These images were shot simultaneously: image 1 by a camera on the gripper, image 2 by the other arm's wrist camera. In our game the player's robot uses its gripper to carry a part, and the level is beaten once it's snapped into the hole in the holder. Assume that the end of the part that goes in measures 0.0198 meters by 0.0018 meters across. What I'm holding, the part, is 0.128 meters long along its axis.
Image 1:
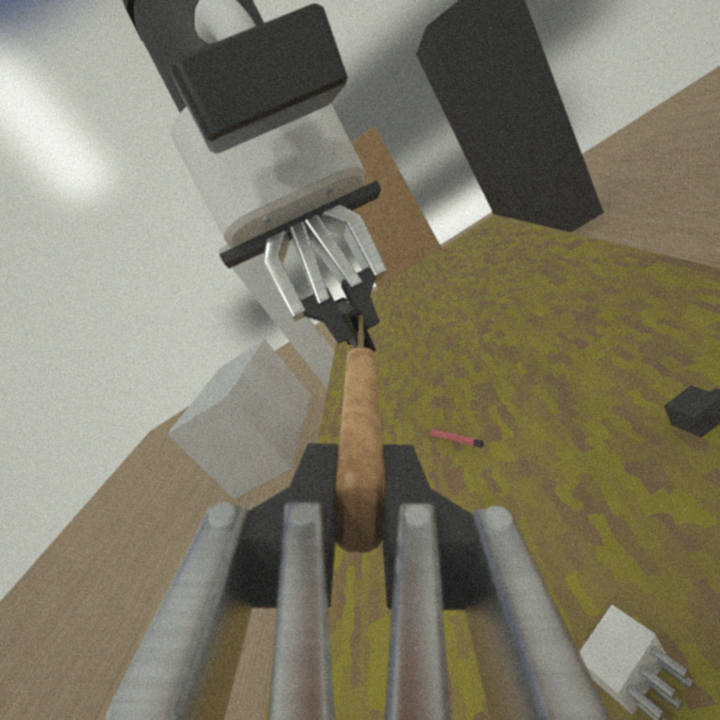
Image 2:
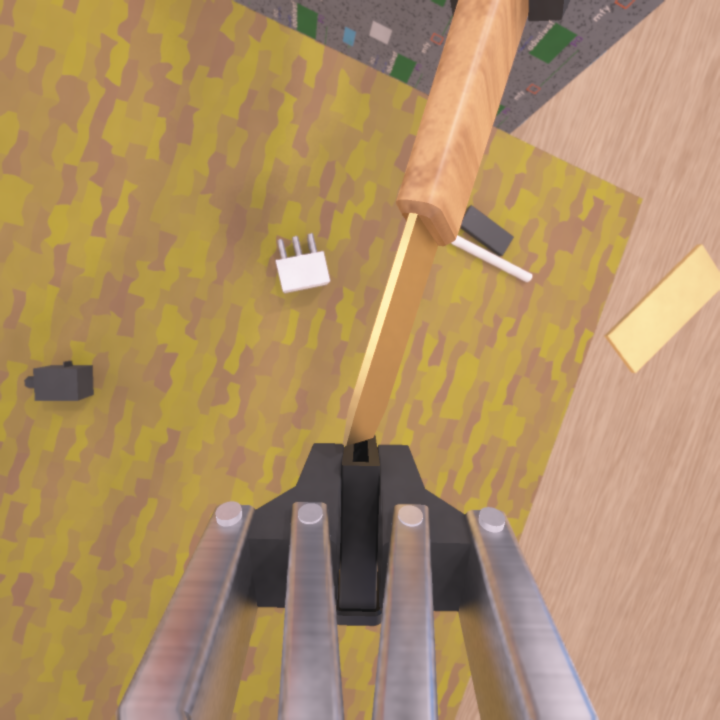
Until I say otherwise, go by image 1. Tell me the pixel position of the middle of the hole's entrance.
(360, 333)
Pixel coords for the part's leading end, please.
(360, 329)
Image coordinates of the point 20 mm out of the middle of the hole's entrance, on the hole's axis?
(370, 342)
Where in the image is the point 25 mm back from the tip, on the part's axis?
(360, 347)
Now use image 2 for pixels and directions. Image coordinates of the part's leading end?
(359, 440)
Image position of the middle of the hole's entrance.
(360, 447)
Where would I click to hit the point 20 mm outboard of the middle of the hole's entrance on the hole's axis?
(362, 368)
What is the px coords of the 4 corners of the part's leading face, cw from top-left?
(342, 444), (370, 436), (373, 437), (346, 446)
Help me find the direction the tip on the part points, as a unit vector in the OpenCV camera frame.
[-0.30, 0.95, 0.06]
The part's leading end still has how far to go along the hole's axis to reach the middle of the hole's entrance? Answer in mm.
3 mm
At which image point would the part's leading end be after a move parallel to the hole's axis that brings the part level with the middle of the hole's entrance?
(358, 450)
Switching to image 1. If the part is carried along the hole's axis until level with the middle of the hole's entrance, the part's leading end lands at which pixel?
(359, 328)
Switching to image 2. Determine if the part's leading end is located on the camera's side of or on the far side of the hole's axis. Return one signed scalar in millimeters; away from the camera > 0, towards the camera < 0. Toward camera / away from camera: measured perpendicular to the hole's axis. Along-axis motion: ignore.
-3
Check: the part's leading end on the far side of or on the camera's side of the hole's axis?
Camera's side
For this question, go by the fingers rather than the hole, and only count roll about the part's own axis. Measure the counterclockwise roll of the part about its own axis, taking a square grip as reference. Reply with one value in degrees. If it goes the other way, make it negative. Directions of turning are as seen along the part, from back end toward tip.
-1
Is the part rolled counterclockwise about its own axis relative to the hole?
No
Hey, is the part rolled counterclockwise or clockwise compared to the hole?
Clockwise
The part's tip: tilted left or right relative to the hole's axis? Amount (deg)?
16 degrees left
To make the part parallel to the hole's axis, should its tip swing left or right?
Right
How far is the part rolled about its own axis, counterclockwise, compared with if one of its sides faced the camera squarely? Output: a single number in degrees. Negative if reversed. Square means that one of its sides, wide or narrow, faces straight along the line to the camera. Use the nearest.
-21
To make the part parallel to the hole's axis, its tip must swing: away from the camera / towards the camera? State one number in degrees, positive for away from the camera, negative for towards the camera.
1
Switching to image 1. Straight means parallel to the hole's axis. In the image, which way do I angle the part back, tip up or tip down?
Tip down
